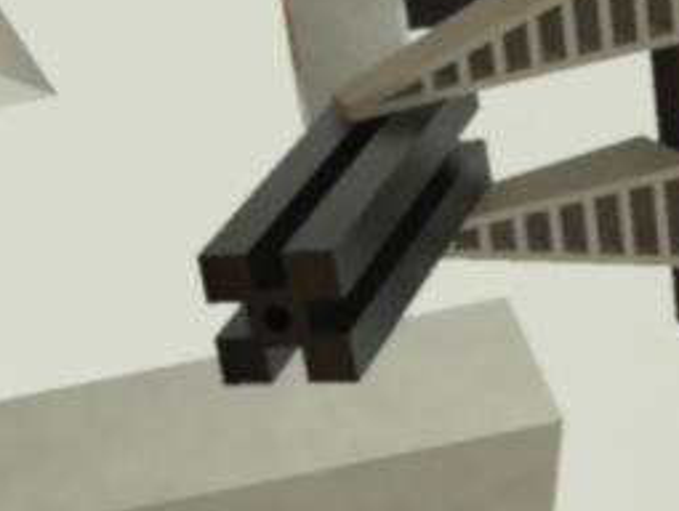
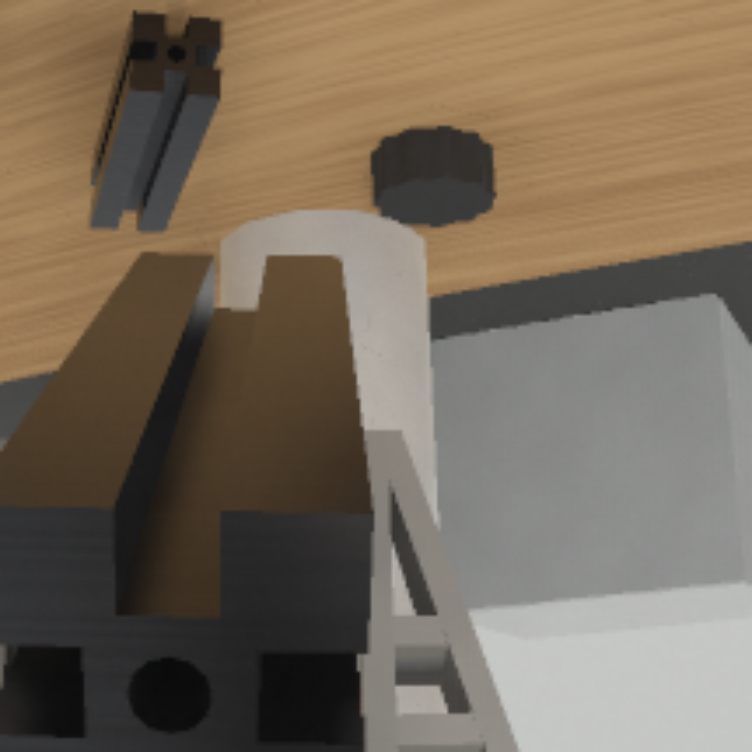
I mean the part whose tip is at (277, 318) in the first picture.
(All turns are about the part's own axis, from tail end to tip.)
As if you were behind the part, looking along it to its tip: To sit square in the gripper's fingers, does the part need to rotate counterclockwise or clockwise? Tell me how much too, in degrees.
counterclockwise, 3°
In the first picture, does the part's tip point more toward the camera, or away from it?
toward
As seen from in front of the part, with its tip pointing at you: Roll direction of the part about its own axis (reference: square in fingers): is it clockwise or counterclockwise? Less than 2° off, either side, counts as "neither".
counterclockwise
